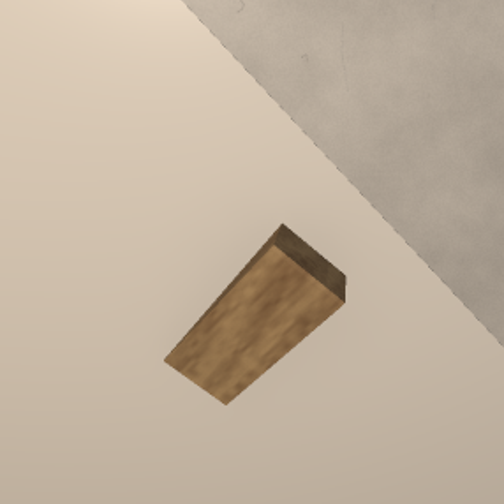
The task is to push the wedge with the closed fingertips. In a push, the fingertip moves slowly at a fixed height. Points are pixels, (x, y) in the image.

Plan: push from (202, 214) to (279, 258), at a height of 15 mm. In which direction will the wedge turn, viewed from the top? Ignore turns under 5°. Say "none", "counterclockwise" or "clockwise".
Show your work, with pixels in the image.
In the image, it goes mostly right.
The center of mass is at (266, 309).
The push's line passes above the center of mass.
Pushing right, above the center of mass, turns it clockwise.
Answer: clockwise
